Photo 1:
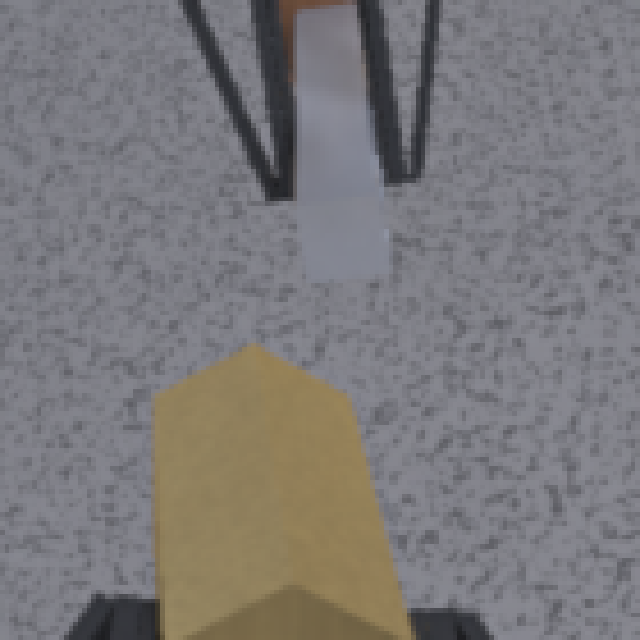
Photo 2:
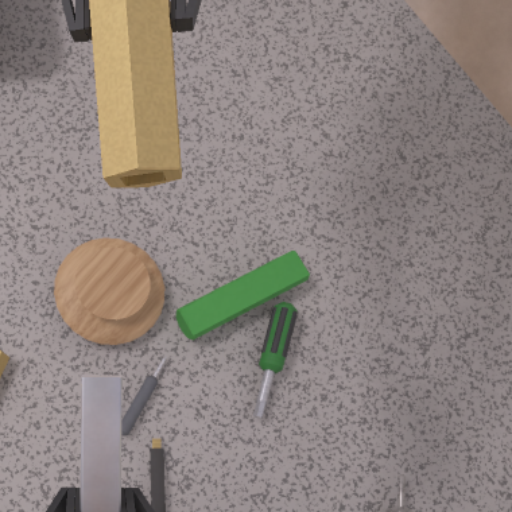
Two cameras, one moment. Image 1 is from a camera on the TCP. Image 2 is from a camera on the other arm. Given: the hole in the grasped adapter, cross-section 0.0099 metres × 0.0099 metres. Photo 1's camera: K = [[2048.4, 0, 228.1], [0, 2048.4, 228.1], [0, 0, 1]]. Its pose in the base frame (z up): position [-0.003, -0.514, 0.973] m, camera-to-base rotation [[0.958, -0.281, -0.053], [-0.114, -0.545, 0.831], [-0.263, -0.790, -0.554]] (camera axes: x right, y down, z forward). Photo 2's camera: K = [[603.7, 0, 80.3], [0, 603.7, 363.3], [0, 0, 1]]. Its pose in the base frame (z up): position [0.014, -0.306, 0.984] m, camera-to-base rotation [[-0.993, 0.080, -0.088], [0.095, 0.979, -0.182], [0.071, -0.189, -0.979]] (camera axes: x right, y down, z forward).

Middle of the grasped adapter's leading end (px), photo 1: (250, 445)
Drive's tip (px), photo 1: (343, 239)
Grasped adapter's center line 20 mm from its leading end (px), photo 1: (265, 553)
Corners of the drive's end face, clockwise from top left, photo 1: (293, 206), (379, 193), (392, 272), (307, 285)
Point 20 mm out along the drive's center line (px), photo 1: (347, 313)
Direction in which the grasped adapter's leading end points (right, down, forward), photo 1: [-0.05, -0.33, 0.94]
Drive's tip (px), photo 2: (101, 376)
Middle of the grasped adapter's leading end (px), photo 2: (143, 179)
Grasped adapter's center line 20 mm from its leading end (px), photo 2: (137, 91)
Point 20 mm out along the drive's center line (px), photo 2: (102, 291)
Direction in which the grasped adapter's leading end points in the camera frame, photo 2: [0.08, 0.99, 0.07]
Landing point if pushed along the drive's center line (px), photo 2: (141, 376)
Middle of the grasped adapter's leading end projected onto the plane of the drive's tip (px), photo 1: (259, 250)
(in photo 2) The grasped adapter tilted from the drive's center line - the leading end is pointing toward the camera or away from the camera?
Away
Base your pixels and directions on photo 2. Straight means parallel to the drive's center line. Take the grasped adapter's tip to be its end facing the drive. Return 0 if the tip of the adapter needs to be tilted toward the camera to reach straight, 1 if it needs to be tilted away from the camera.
0
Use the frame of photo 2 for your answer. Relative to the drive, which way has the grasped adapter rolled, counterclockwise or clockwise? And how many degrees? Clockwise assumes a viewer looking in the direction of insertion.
11 degrees clockwise
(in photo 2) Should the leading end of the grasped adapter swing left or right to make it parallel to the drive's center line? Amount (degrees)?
5 degrees left
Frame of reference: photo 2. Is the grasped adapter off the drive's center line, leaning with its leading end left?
No
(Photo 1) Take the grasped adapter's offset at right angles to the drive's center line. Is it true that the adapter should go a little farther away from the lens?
No
